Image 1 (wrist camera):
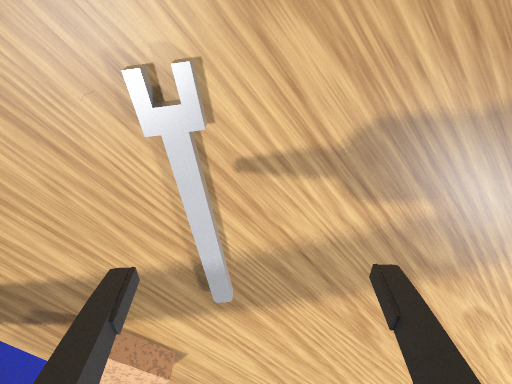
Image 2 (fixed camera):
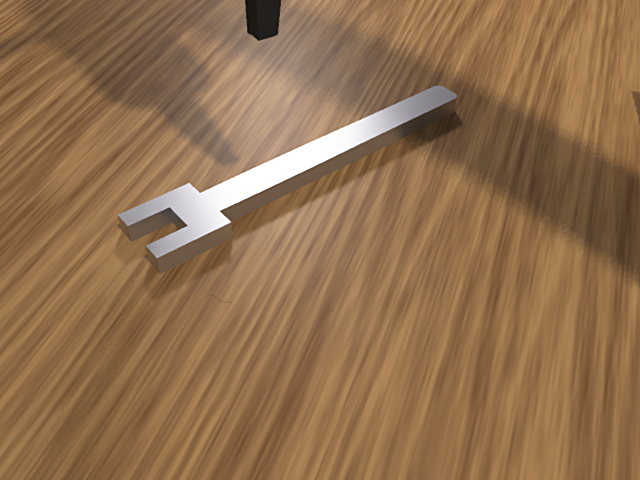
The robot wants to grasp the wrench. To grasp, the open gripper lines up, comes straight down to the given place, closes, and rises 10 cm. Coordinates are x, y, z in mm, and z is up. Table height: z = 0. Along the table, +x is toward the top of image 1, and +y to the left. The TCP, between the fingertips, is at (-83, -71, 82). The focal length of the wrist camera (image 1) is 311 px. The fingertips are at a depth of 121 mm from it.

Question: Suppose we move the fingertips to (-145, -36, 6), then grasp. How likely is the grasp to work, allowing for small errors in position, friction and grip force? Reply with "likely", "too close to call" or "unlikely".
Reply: too close to call
